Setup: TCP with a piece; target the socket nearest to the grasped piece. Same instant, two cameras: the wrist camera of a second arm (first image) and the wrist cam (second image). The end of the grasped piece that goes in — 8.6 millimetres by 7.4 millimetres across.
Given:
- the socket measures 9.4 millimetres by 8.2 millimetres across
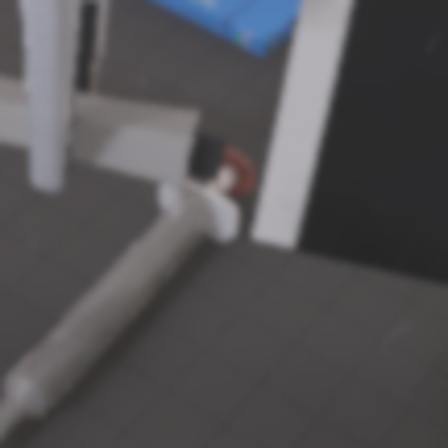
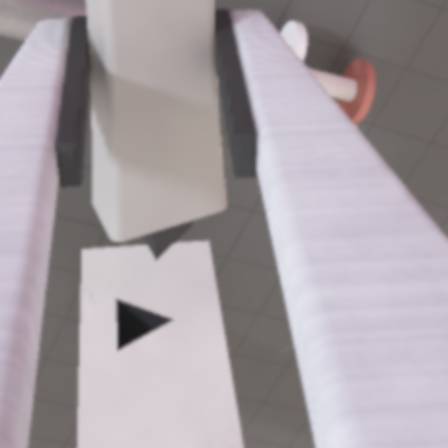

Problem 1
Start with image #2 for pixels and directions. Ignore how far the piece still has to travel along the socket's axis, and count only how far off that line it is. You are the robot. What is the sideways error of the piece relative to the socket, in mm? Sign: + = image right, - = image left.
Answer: +4 mm
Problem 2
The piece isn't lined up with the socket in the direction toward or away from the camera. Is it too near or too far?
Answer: Too far
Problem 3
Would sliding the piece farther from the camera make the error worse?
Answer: Yes
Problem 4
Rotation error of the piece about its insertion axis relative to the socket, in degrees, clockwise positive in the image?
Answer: -18.0
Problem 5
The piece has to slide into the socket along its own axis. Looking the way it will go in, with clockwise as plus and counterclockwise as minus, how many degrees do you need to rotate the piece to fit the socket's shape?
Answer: +18.0°
